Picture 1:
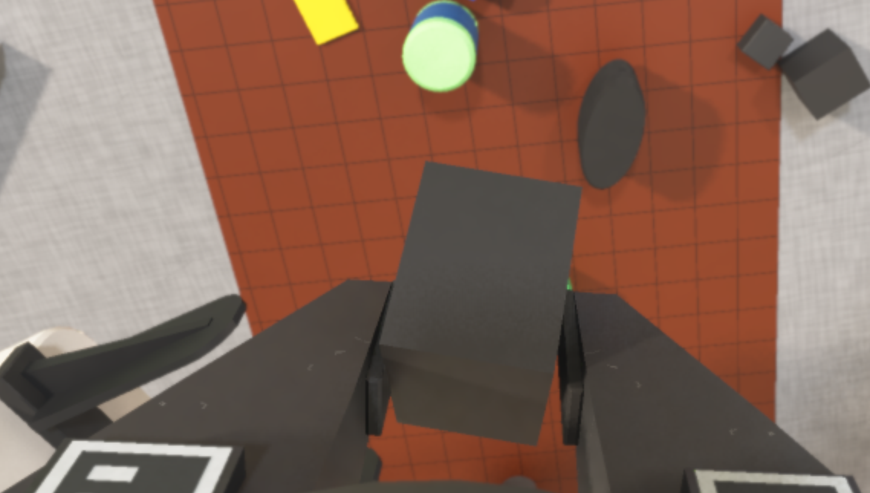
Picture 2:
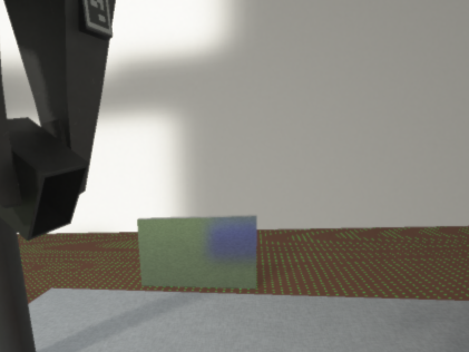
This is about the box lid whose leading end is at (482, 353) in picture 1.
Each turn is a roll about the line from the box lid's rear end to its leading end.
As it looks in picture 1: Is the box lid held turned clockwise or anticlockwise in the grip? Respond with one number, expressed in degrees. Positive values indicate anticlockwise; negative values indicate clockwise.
-7.0
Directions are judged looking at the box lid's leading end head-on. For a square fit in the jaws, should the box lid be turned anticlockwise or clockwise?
Clockwise
